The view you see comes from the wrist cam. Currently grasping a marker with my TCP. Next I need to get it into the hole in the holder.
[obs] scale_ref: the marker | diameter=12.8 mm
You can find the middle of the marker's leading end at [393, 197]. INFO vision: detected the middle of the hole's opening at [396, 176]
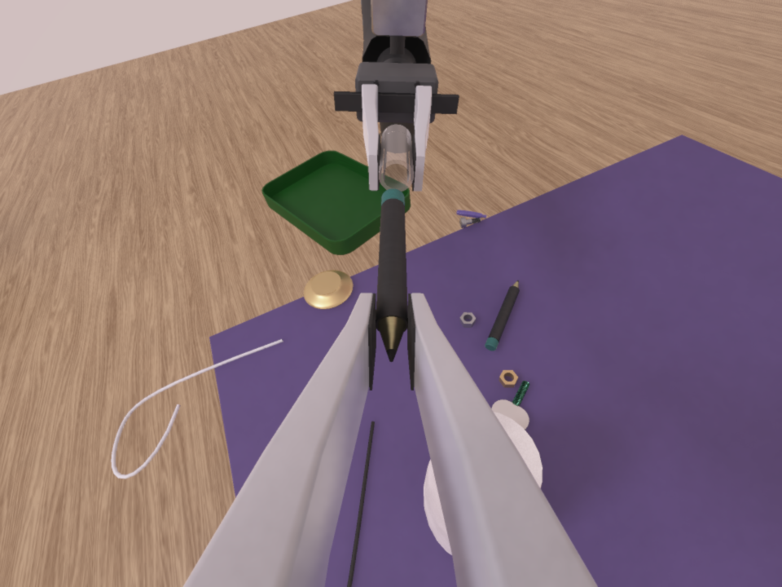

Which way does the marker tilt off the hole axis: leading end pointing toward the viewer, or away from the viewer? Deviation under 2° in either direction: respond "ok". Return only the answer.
ok
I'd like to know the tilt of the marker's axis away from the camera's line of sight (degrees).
32°
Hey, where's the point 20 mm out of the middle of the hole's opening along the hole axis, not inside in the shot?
[396, 194]
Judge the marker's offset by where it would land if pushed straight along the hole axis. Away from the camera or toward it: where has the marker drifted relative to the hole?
Away from it
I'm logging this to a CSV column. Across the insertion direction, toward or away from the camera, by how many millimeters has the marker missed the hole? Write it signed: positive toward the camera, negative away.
-1
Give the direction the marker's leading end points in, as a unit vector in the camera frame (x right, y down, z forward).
[0.01, -0.73, 0.68]
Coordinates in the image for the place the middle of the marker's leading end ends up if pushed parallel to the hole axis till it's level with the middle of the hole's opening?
[393, 178]
